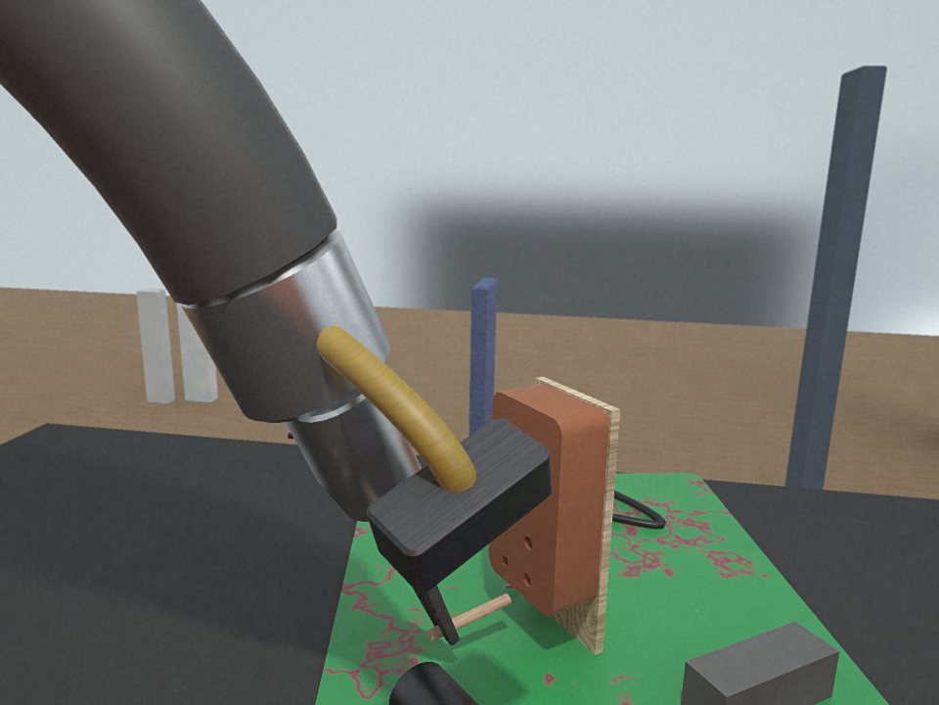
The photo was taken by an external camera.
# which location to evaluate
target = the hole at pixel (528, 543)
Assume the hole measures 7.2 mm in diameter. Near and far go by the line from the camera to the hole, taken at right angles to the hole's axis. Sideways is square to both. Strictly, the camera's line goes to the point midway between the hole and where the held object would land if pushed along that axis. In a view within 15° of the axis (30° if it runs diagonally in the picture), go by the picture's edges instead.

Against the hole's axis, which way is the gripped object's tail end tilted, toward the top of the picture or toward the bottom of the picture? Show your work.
Tip at (507, 598)
50 mm back along its center line: (429, 635)
If it were straight, that would be at (428, 626)
The difference has a component of 9.7 px toward the bottom of the picture
At about 2.01 px/mm, that's 9.7 / 2.01 = 4.8 mm
Its tail end leans asin(4.8 / 50) = 6° that way, so its tip points toward the top of the picture
Answer: Down

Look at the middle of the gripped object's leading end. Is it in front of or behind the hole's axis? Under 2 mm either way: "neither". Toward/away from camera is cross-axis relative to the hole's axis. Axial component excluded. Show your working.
Tip at (507, 598), hole at (528, 543)
Gap along the axis ≈ 4.3 mm
Pushed straight in, it lands at (514, 596)
Its miss has a component of 29.5 px away from the viewer
Scale that way ≈ 0.91 px/mm
Offset = 29.5 / 0.91 = 32.4 mm
Answer: Behind

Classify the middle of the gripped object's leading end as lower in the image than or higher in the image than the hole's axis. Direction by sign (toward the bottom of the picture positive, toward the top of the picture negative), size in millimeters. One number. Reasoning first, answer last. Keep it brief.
Tip at (507, 598), hole at (528, 543)
Gap along the axis ≈ 4.3 mm
Pushed straight in, it lands at (514, 596)
Its miss has a component of 46.5 px toward the bottom of the picture
Scale that way ≈ 1.9 px/mm
Offset = 46.5 / 1.9 = 24.5 mm
Answer: 24.5
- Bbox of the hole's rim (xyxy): [524, 536, 532, 549]
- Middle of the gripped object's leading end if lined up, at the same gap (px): (521, 545)
